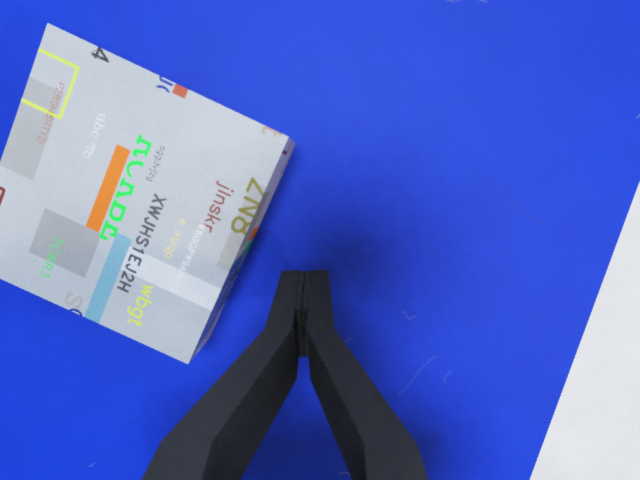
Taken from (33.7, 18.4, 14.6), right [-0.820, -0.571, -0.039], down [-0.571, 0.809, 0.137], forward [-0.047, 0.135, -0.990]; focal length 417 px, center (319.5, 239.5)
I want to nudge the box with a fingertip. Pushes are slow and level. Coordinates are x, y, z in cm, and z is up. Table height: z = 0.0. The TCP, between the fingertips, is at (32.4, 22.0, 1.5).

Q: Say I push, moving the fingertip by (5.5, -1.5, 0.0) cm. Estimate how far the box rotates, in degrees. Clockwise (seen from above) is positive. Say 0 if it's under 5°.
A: -29
